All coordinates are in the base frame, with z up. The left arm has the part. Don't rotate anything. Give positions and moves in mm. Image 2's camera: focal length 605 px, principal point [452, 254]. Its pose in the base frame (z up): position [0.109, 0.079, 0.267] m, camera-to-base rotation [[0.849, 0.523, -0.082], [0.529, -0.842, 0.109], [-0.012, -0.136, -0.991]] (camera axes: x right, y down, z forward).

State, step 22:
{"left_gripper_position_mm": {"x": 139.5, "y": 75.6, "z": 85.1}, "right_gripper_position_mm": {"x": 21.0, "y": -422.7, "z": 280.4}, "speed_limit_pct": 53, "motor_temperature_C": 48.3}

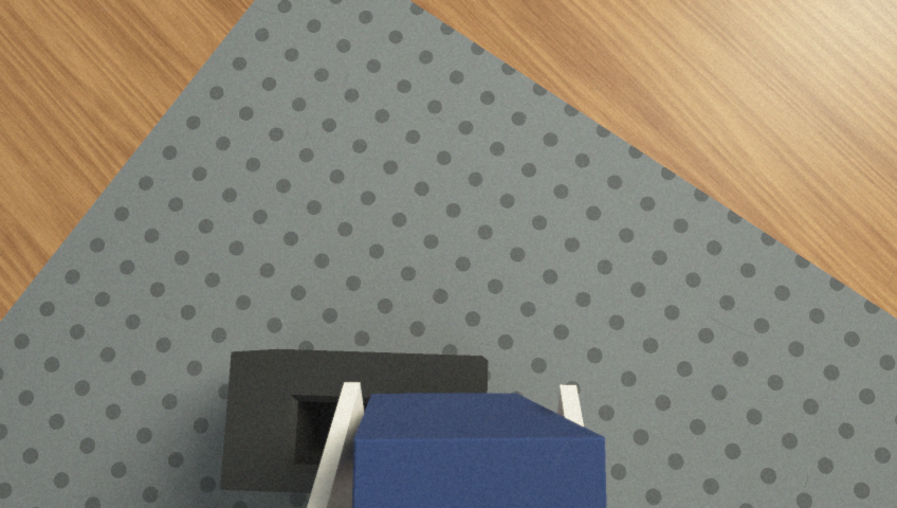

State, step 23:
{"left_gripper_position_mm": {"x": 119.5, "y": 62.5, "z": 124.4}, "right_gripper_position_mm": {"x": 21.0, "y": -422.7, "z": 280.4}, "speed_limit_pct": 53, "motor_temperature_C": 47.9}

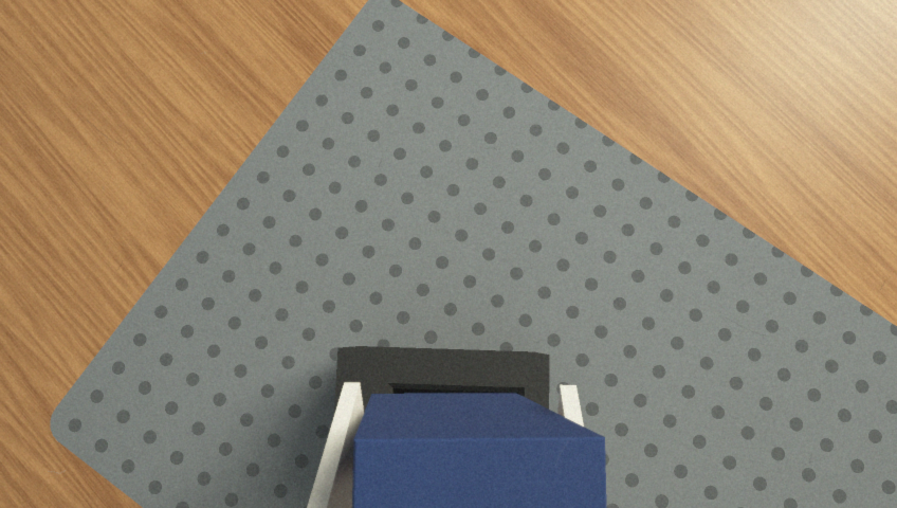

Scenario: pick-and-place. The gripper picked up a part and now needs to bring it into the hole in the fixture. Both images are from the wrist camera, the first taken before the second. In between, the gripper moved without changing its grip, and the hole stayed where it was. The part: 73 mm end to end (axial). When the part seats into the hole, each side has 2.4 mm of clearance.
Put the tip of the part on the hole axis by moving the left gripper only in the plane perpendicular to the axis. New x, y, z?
{"x": 124.6, "y": 58.8, "z": 124.4}

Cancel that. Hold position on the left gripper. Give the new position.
{"x": 119.5, "y": 62.5, "z": 124.4}

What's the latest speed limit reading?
53%
